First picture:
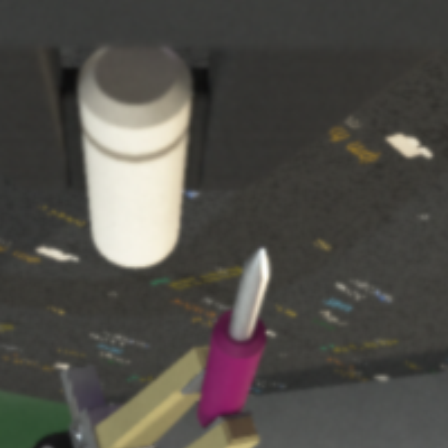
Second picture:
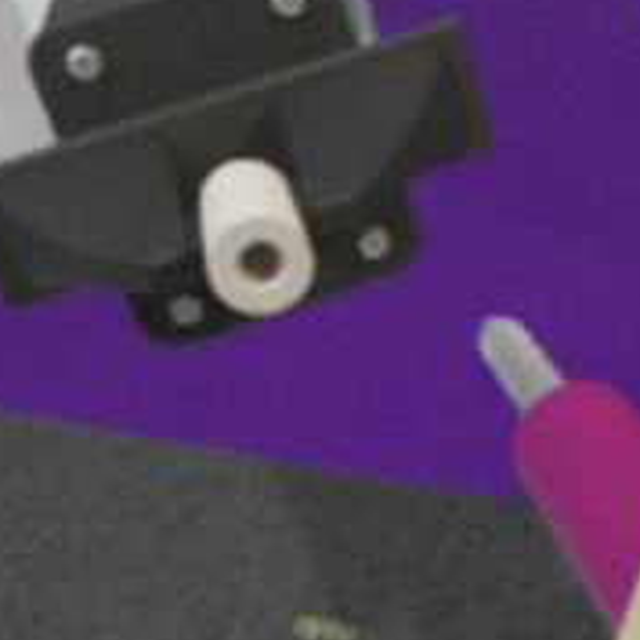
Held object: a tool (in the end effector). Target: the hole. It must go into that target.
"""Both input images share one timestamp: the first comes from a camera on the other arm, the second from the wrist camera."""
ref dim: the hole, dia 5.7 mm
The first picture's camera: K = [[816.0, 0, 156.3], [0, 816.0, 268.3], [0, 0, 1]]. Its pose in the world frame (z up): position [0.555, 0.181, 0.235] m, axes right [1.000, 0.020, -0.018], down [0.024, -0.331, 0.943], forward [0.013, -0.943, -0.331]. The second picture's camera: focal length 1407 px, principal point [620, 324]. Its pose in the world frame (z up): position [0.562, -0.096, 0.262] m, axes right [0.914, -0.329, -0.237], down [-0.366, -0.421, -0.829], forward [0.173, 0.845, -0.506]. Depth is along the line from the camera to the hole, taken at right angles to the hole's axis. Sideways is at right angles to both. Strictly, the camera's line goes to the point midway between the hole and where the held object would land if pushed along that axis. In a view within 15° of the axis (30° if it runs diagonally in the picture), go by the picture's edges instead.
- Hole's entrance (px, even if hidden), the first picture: [135, 228]
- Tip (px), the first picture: [262, 248]
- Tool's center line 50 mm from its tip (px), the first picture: [234, 353]
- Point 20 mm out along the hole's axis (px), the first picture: [135, 287]
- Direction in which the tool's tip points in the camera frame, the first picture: [0.02, -0.47, -0.88]
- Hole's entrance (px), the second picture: [260, 264]
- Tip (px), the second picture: [487, 321]
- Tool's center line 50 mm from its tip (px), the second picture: [614, 494]
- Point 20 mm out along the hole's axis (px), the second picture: [272, 313]
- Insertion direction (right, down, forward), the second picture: [-0.30, -0.31, 0.90]
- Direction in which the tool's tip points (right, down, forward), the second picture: [-0.30, -0.29, 0.91]
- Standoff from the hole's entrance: 0.0224 m
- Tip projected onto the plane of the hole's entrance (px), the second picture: [451, 268]
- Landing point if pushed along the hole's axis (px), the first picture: [283, 178]
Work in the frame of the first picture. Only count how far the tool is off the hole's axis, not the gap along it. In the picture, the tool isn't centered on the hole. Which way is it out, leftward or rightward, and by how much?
Rightward, 20.6 mm
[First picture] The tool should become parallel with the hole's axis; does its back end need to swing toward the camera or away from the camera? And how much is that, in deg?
Away, 1°
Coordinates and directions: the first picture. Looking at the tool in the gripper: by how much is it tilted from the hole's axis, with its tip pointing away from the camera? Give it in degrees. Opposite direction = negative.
1
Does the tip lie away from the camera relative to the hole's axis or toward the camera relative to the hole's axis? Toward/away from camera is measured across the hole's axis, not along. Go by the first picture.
Away
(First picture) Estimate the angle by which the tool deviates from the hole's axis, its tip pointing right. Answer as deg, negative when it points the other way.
-1
